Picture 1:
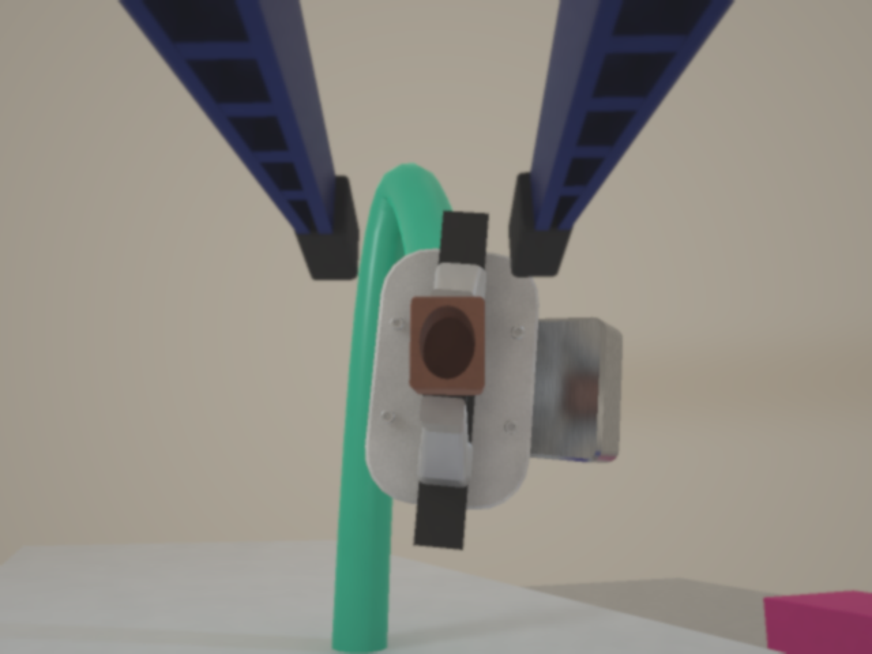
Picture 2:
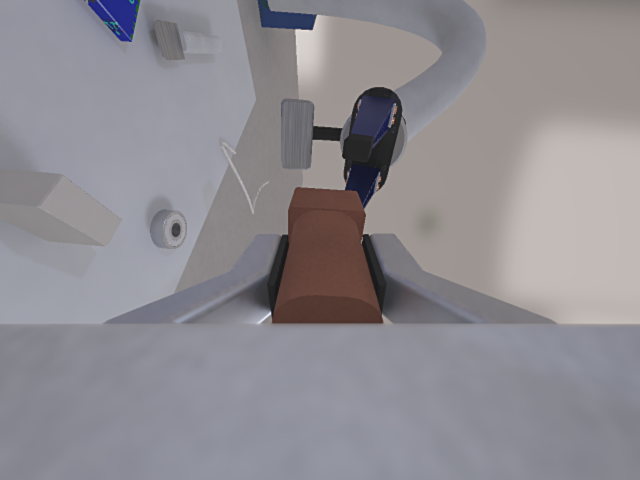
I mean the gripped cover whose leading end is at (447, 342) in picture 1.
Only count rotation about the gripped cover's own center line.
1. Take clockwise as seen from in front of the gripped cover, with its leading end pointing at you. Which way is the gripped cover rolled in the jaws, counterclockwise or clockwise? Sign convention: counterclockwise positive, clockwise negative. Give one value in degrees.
+4

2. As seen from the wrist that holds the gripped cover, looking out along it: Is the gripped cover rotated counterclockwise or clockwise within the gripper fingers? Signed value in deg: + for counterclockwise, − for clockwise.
-4

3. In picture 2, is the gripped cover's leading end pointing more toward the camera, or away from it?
Away

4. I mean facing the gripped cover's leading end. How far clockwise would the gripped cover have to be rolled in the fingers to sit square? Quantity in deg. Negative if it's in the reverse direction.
+4
